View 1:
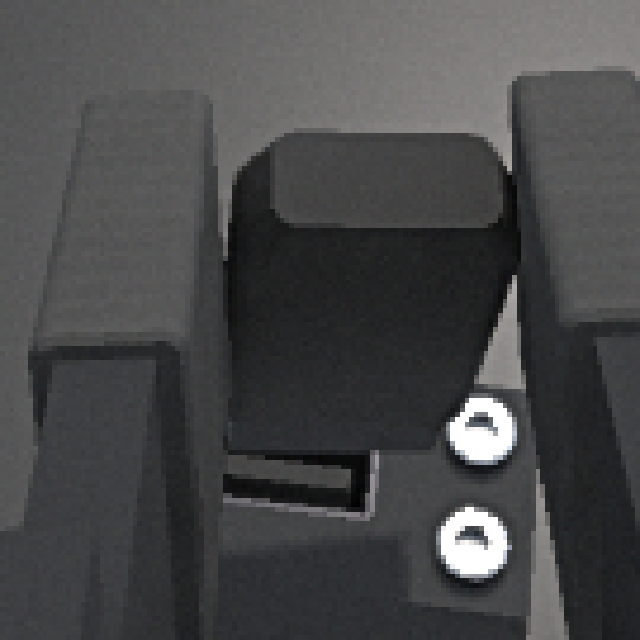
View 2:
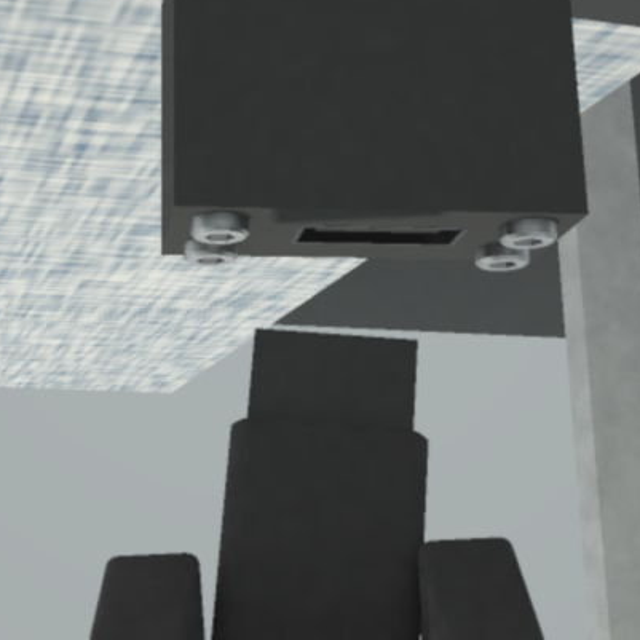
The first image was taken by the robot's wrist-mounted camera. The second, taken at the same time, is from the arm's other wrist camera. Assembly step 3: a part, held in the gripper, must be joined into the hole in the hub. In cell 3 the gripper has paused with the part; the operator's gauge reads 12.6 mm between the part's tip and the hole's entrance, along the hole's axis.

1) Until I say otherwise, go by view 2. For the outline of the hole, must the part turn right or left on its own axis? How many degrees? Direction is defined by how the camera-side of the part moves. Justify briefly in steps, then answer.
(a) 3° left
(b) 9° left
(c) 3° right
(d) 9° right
Across its tip, its midline runs from (255,335) to (416,347)
Matched to the hole, that would run from (256,331) to (414,350)
So it's rolled about 9° left
Answer: d

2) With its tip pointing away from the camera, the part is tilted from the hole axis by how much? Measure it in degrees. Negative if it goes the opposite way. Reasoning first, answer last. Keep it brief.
If it were straight, the part would be seen about 79° from end-on
It's seen about 74° from end-on
Its back end leans 79 - 74 = 5° closer to the camera, so its tip points farther from the camera
Answer: 5

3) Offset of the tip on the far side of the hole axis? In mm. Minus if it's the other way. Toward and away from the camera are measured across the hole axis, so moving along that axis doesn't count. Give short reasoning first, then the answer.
View 2: tip at (335,341), hole at (378,236)
View 1: tip at (328,417), hole at (272,466)
Let g be the gap along the axis, d the offset away from view 2's camera, and s the offset to the right in view 2
s ≈ -5.3 mm
In view 2 it looks 11.7 mm out along the axis: 0.97 g + 0.26 d = 11.7
In view 1 it looks 3.6 mm out along the axis: 0.41 g + 0.91 d + 0.02 s = 3.6
Solving: g = 12.5 mm, d = -1.5 mm
Answer: -1.5

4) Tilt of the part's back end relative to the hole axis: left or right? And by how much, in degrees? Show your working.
Tip at (335,341)
30 mm back along its center line: (317,614)
If it were straight, that would be at (344,617)
The difference has a component of 27.2 px left
At about 9.41 px/mm, that's 27.2 / 9.41 = 2.9 mm
Its back end leans asin(2.9 / 30) = 6° that way, so its tip points right
Answer: Left, 6°
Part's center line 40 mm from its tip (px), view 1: (377,217)
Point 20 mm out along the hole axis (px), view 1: (265,363)
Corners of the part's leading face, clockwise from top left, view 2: (254,327), (418,338), (414,354), (256,343)
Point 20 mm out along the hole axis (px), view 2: (385,407)
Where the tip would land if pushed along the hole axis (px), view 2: (332,233)
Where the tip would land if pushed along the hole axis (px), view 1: (330,479)
